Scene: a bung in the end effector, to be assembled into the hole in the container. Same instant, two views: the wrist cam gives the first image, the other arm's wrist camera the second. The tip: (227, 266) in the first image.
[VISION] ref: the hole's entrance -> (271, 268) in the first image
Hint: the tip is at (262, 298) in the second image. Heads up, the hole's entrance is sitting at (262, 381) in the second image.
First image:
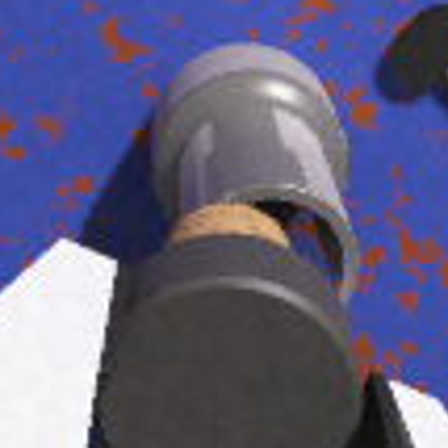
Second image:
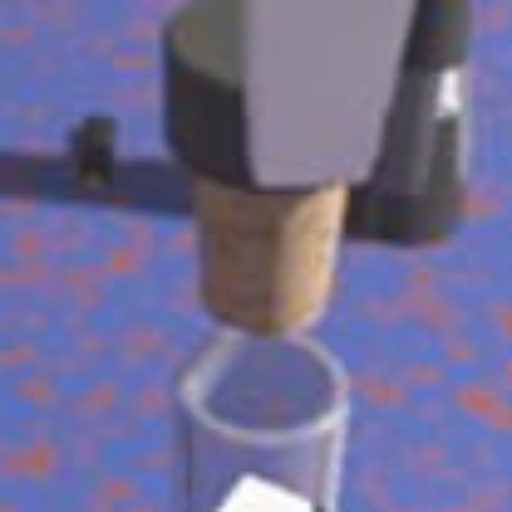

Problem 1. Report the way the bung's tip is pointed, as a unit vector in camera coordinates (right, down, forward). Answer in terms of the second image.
[-0.08, 0.71, 0.70]

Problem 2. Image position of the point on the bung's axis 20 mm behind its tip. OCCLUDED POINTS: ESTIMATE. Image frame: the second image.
(268, 194)

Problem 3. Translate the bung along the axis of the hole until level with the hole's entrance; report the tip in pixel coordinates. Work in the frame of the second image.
(259, 345)

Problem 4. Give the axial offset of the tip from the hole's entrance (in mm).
10.3 mm

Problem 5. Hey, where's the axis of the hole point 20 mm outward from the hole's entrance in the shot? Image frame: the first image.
(282, 320)

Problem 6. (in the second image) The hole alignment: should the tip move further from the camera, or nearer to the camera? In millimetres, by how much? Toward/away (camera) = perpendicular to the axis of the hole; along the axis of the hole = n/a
nearer, 9.1 mm

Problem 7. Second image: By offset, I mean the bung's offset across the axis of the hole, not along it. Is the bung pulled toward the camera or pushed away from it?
pushed

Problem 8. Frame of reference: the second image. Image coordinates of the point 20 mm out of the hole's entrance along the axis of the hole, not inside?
(268, 288)

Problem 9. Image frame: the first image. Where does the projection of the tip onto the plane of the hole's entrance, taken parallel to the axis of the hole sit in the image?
(223, 241)

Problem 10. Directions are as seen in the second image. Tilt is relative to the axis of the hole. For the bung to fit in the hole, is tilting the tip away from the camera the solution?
Yes

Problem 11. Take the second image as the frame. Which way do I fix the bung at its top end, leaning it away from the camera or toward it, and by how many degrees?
Toward the camera, 3°

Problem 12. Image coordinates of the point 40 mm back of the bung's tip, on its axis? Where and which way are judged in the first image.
(226, 381)

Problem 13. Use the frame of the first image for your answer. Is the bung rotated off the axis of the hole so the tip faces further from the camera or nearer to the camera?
further
